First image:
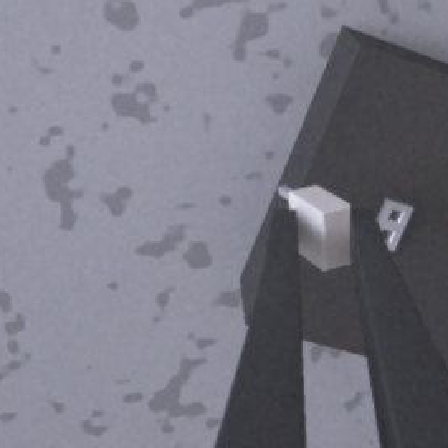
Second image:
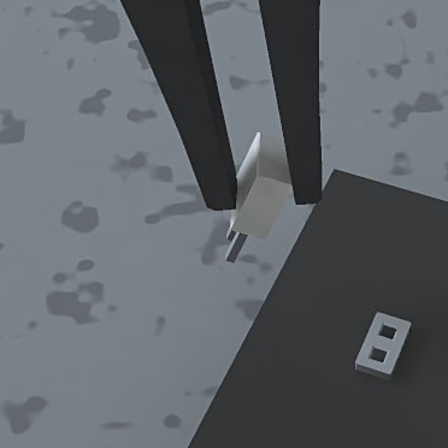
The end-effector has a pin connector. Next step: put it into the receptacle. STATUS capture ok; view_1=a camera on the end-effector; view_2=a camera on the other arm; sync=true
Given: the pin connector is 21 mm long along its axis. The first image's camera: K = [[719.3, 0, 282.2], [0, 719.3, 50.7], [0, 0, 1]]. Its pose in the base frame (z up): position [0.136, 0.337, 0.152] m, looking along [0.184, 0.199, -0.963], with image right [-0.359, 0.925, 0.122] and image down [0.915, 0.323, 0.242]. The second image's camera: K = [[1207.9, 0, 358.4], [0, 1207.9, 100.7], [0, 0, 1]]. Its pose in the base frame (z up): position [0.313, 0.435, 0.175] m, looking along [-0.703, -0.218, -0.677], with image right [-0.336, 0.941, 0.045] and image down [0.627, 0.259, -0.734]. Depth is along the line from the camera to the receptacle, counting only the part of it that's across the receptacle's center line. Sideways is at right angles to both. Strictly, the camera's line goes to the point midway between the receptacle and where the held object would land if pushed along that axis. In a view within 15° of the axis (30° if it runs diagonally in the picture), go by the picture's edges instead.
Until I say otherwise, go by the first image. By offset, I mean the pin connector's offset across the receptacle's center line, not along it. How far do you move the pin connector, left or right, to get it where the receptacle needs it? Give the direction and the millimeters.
19.6 mm right

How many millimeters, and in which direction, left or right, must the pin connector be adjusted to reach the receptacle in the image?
19.6 mm, right

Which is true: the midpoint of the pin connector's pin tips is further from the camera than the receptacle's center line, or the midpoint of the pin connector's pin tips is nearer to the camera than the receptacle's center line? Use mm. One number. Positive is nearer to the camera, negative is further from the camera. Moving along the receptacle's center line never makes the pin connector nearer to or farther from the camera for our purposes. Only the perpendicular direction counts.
21.3

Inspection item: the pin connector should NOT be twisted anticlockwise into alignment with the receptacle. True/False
True

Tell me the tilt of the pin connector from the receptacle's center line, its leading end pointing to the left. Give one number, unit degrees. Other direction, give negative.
21

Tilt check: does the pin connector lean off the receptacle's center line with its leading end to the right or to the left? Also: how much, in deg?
21° left
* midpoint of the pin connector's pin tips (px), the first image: [282, 201]
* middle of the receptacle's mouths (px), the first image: [391, 225]
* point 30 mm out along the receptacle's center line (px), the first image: [434, 302]
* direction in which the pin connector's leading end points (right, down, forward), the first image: [-0.47, -0.13, 0.87]
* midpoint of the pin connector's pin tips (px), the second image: [230, 248]
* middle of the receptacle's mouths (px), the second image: [383, 342]
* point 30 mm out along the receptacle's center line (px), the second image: [395, 224]
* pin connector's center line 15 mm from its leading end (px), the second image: [261, 186]
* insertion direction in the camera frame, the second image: [-0.05, 0.73, 0.68]
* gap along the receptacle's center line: 9.6 mm
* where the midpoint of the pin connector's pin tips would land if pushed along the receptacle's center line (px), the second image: [231, 283]
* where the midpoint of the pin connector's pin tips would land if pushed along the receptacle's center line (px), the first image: [276, 181]

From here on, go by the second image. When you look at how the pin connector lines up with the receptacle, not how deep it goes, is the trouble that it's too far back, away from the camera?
Yes

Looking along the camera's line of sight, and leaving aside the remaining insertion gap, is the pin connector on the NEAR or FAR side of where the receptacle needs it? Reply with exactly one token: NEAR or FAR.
FAR
